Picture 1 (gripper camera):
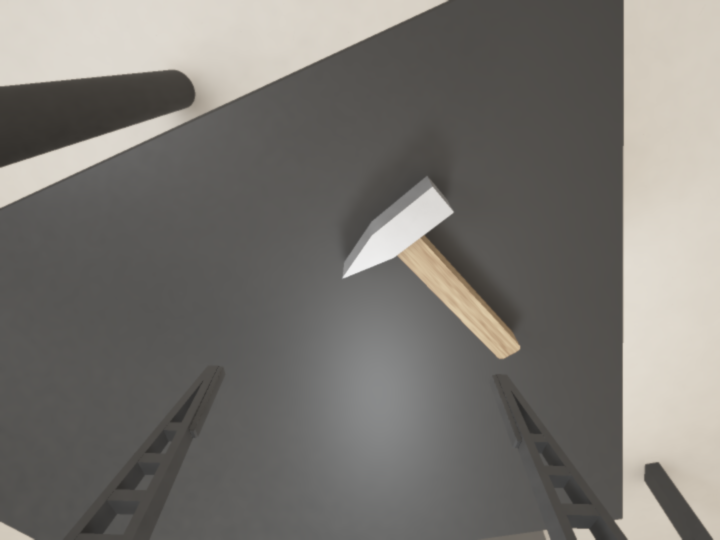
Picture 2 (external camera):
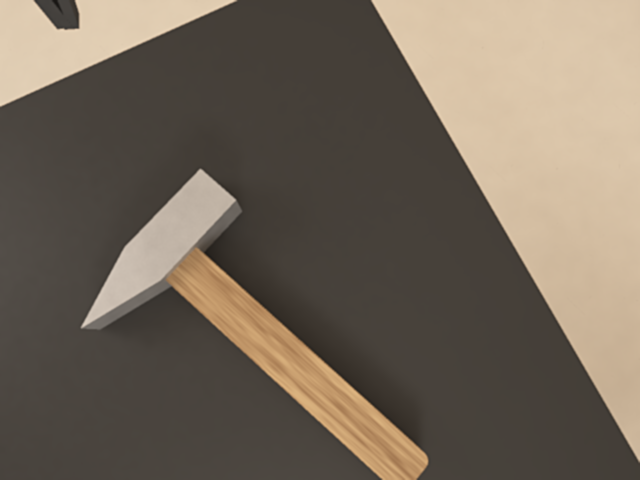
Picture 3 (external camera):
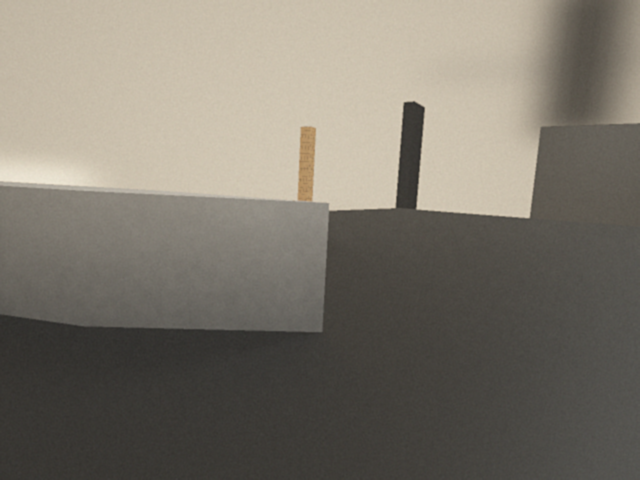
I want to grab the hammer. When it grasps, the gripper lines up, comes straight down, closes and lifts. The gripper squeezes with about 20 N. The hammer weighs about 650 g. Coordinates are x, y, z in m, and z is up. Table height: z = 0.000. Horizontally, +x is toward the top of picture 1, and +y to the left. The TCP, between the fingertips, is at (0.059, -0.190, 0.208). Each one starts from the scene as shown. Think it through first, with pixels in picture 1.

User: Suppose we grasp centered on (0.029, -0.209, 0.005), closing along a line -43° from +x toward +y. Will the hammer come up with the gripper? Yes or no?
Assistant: Open fingertips: (347, 259) and (426, 185)
Their height above the table: 0.005 m
Way in: a finger hits the hammer at (347, 273).
Answer: No

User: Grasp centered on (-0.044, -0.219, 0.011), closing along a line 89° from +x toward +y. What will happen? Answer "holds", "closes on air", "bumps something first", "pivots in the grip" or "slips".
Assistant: Open fingertips: (340, 291) and (441, 294)
Their height above the table: 0.011 m
Way in: a finger hits the hammer at (444, 299).
Answer: bumps something first
